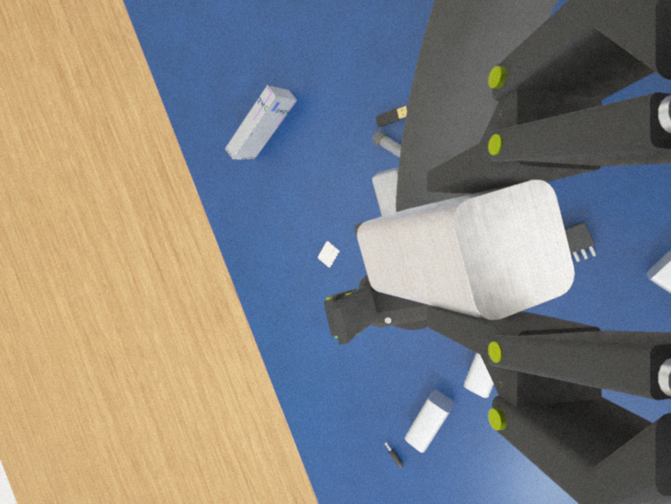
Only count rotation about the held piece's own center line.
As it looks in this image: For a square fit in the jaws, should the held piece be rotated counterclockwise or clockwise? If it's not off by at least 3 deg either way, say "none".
Clockwise
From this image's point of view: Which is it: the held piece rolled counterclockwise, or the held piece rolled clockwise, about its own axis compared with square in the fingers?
Counterclockwise
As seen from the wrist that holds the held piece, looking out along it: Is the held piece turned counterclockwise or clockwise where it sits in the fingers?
Counterclockwise
